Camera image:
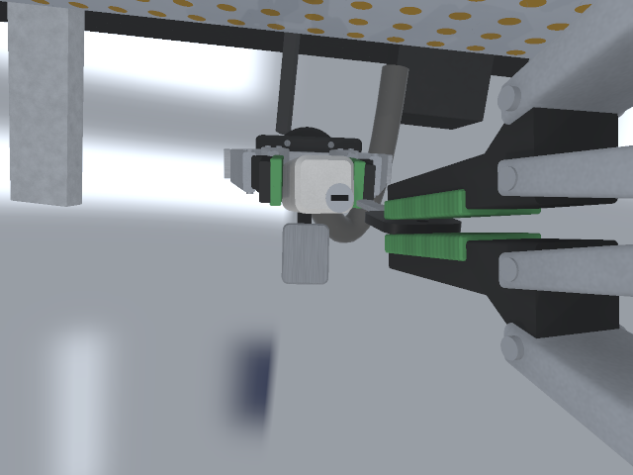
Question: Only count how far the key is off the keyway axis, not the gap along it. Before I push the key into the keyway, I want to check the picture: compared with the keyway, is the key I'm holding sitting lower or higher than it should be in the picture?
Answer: lower
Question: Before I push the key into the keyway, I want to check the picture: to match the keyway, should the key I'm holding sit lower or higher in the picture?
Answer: higher
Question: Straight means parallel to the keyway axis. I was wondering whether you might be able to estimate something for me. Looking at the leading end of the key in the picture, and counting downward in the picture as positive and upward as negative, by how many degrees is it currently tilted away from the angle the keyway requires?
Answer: -7.1°
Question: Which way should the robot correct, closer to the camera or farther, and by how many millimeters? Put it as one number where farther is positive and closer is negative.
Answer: -3.1 mm
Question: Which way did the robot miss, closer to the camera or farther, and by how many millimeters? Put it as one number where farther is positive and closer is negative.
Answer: +3.1 mm
